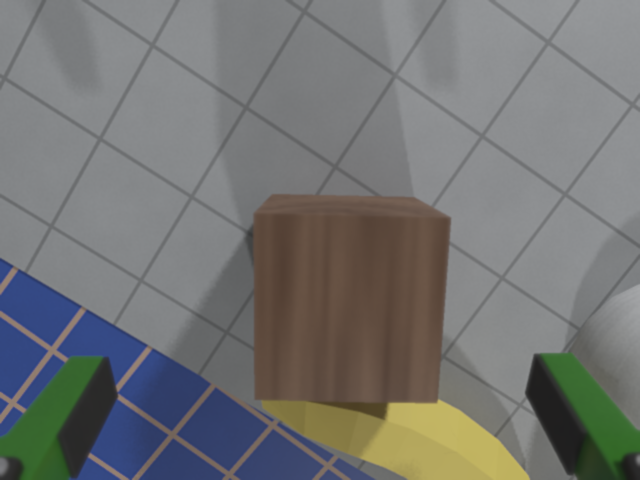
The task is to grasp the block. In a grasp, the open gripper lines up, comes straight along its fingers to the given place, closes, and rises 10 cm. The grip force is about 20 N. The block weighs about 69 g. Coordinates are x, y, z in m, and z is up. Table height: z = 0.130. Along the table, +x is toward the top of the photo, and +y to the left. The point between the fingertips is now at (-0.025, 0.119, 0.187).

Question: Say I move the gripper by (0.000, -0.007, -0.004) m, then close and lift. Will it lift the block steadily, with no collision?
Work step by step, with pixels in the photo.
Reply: Open fingertips: (147, 368) and (547, 365)
Their height above the table: 0.053 m
Way in: clear.
Between the pads: nothing. They close 0.004 m short of it.
Answer: No
